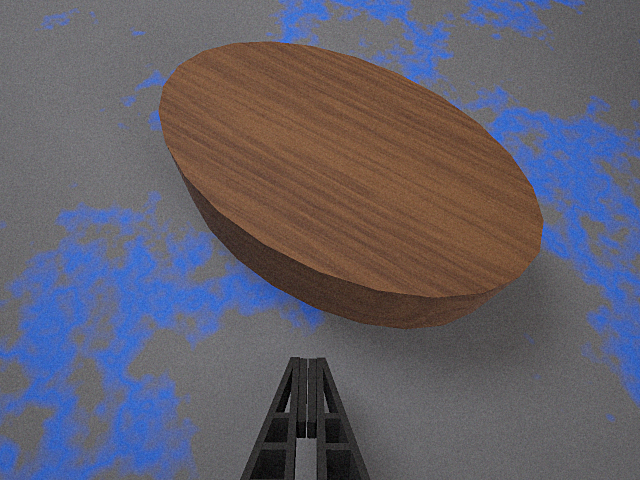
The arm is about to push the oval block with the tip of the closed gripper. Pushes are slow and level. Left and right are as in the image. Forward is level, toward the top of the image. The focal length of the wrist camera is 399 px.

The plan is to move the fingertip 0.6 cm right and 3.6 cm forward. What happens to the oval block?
It slides along with almost no turn.

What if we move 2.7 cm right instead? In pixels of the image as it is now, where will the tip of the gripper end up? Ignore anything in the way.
(408, 366)
